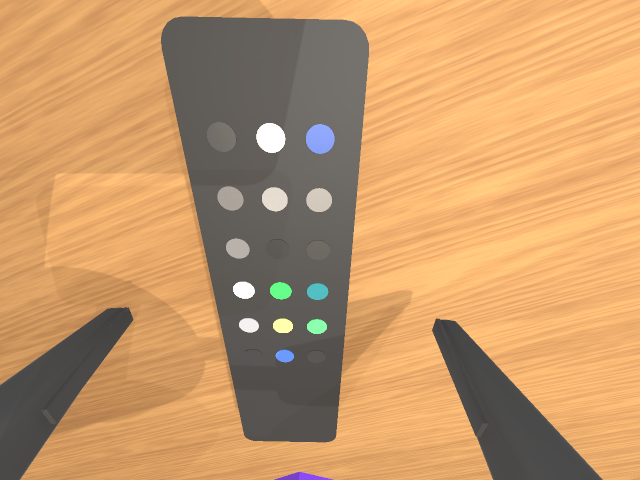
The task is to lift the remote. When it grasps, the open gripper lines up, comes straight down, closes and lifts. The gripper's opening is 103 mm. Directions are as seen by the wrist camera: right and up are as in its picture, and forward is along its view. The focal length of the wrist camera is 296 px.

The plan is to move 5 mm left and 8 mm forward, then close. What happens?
It's held firmly, and lifts cleanly.
